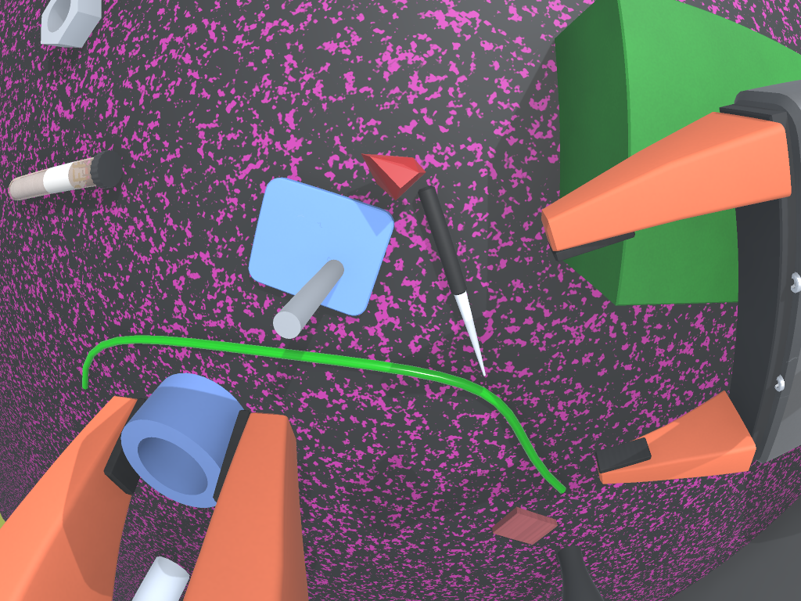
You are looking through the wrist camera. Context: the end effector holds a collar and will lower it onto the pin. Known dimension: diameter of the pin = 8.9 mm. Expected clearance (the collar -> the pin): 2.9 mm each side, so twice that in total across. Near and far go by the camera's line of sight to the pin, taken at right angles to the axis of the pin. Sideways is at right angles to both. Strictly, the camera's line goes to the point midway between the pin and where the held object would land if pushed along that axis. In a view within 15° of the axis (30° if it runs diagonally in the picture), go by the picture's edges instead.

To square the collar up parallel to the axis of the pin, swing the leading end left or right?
right
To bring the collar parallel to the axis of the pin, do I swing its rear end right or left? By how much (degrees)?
4° left
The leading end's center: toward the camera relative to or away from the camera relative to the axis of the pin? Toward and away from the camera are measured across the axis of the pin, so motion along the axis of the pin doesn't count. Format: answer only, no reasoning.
away
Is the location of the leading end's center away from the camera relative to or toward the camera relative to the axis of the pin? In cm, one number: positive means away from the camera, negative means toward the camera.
0.3
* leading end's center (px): [202, 417]
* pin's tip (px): [286, 325]
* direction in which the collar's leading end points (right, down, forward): [0.00, -0.38, 0.93]
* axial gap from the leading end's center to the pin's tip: 4.5 cm
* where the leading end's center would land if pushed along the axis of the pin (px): [277, 327]
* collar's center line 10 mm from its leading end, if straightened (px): [179, 448]
